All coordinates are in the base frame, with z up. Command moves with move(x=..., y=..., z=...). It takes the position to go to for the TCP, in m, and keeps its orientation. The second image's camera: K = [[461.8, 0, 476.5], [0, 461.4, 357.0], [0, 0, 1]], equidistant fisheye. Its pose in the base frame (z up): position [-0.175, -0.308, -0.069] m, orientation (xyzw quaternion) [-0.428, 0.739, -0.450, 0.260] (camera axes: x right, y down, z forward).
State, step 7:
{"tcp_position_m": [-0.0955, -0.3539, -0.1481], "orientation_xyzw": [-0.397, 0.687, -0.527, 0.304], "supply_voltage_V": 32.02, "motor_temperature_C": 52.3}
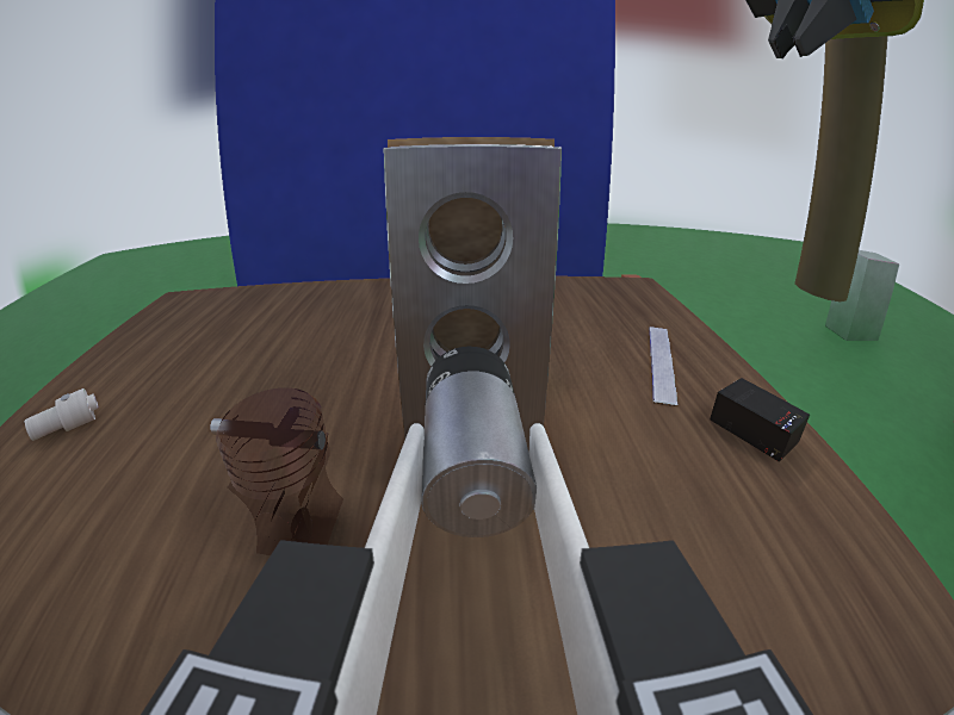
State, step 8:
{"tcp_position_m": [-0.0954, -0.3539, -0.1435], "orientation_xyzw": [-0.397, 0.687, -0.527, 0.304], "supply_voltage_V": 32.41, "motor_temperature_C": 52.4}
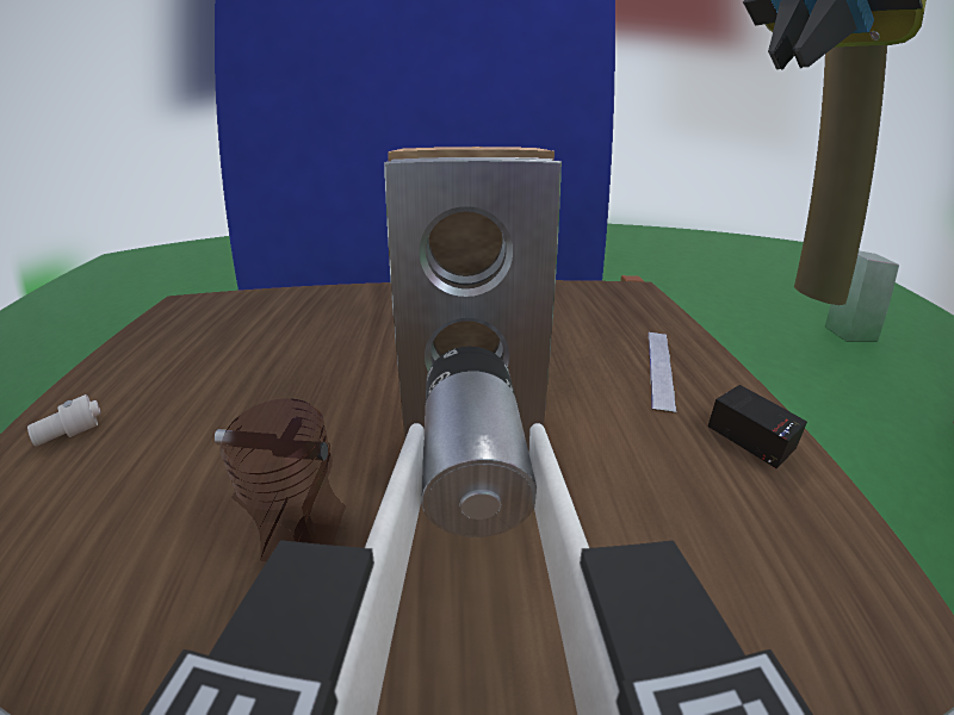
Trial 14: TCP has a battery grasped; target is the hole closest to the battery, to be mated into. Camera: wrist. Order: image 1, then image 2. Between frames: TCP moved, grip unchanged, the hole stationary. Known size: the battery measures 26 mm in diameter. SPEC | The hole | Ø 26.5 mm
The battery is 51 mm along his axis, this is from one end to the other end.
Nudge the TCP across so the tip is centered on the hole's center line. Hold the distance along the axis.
move(x=-0.0953, y=-0.3538, z=-0.1467)
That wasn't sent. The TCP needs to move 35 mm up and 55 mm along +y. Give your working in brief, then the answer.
Now at [-0.0954, -0.3539, -0.1435]
Move by [0.0000, 0.0550, 0.0350]
x: -0.0954 + 0.0000 = -0.0954
y: -0.3539 + 0.0550 = -0.2989
z: -0.1435 + 0.0350 = -0.1085
Answer: move(x=-0.0954, y=-0.2989, z=-0.1085)
